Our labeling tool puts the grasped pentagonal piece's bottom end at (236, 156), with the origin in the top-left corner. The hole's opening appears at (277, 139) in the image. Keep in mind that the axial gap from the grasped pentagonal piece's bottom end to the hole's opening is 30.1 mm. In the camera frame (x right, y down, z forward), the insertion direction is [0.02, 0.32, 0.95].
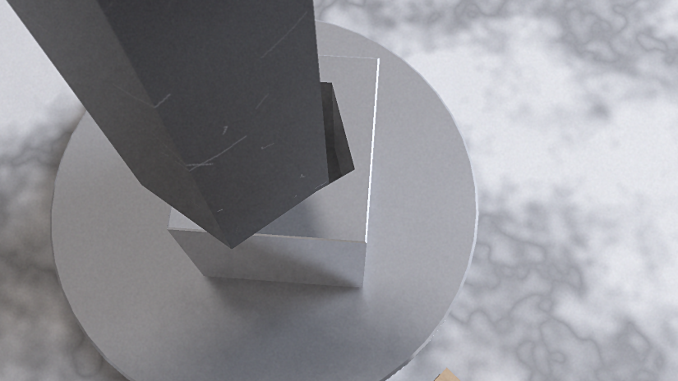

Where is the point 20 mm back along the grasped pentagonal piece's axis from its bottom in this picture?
(217, 106)

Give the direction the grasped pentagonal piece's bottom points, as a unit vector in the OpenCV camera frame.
[0.03, 0.33, 0.94]

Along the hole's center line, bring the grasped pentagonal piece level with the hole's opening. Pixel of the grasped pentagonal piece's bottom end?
(255, 207)

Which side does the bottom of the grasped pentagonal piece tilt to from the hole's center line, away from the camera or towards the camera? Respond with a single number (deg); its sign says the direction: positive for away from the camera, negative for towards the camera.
-1

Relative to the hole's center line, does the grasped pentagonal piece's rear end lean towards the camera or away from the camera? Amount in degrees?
1° away

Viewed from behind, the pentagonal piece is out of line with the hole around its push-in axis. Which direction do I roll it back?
Clockwise

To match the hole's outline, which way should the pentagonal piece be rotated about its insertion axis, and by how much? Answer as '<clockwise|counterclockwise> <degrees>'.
clockwise 5

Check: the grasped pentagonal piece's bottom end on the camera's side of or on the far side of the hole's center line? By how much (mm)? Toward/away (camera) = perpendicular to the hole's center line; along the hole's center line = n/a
15.0 mm to the camera's side

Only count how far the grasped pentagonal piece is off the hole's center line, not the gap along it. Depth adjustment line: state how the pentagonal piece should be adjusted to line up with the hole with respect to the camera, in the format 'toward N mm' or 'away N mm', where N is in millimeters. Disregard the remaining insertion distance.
away 15.0 mm
